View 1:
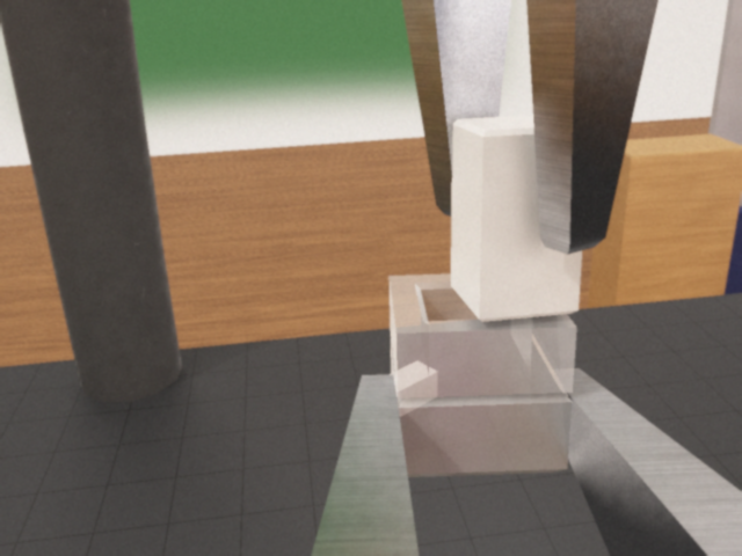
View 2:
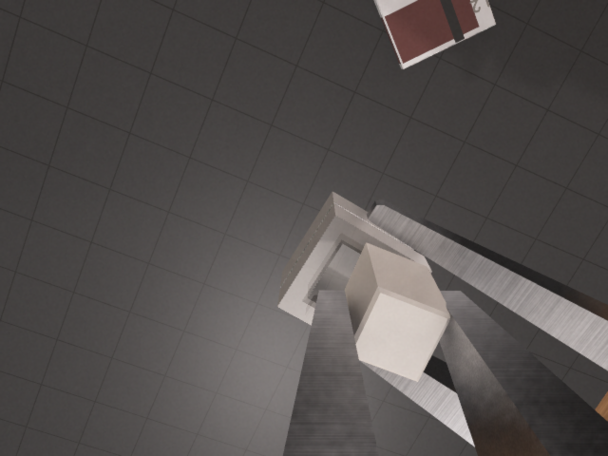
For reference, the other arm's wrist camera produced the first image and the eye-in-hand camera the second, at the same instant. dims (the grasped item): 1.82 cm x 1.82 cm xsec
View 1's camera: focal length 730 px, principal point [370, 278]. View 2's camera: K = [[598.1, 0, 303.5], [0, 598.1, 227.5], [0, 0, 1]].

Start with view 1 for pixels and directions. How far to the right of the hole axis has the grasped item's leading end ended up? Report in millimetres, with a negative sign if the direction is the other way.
7.2

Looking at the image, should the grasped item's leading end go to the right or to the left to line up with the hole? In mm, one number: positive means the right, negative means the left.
-7.2

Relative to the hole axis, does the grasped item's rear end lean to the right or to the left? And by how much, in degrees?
0 deg

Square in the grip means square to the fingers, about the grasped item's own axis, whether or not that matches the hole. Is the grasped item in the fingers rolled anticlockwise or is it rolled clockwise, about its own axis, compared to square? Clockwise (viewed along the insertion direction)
Clockwise

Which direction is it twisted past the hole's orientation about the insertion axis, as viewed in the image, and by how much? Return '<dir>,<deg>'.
counterclockwise,9

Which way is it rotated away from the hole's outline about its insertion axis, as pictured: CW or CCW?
CCW

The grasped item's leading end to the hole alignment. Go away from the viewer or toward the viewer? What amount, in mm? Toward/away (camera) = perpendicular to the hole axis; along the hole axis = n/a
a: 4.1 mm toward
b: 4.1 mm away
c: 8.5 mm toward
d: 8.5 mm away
b

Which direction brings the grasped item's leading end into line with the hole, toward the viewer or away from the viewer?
Away
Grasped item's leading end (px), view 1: [511, 301]
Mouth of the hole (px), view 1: [473, 298]
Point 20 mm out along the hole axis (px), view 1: [474, 198]
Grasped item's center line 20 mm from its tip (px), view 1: [514, 196]
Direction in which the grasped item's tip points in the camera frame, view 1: [0.03, 0.95, 0.32]
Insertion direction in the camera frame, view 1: [0.03, 0.95, 0.32]
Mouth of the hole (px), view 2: [353, 289]
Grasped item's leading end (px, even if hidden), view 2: [382, 282]
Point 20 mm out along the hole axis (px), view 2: [359, 320]
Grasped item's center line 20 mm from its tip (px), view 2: [391, 312]
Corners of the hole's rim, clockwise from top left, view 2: [342, 245], [400, 278], [364, 331], [307, 299]
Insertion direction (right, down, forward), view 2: [0.02, -0.28, 0.96]
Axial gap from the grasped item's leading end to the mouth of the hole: 1.2 mm
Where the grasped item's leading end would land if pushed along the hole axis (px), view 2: [382, 280]
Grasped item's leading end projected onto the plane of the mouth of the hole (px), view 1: [510, 307]
